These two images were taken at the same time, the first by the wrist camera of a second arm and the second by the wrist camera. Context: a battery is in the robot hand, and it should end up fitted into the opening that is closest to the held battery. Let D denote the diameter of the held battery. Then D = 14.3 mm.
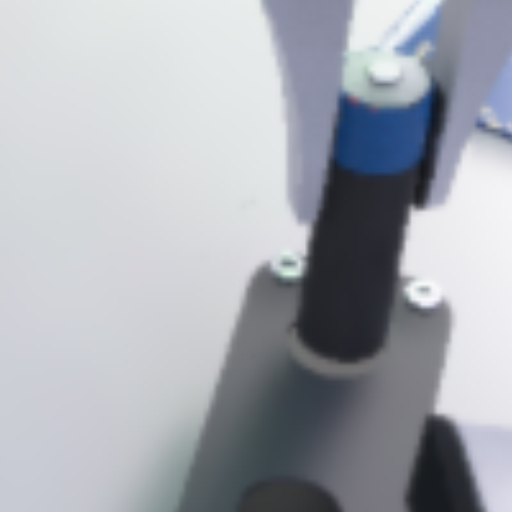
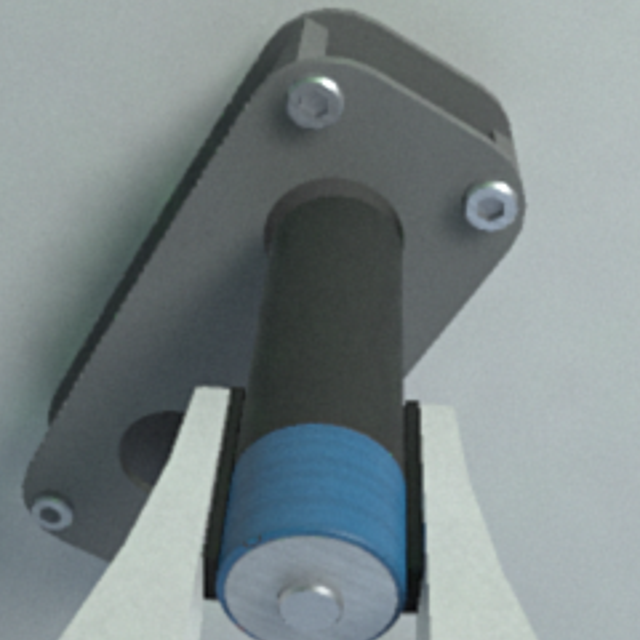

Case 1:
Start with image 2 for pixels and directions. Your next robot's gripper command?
It's lined up and straight, so push it straight in.
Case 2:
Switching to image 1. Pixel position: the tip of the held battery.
(341, 332)
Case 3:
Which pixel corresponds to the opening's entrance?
(336, 341)
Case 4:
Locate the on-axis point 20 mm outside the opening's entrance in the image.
(352, 246)
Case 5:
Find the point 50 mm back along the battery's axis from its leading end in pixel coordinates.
(383, 77)
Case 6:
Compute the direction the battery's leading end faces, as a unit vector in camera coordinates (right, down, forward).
[-0.01, 0.74, 0.67]
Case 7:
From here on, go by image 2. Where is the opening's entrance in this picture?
(333, 240)
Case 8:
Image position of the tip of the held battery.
(336, 252)
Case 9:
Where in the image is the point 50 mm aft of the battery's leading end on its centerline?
(310, 598)
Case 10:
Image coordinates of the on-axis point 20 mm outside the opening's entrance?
(324, 345)
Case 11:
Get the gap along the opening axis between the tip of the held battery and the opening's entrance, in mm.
2.1 mm
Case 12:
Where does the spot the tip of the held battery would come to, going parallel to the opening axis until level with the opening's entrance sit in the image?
(337, 242)
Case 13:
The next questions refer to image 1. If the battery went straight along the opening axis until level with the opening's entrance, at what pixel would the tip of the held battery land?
(339, 342)
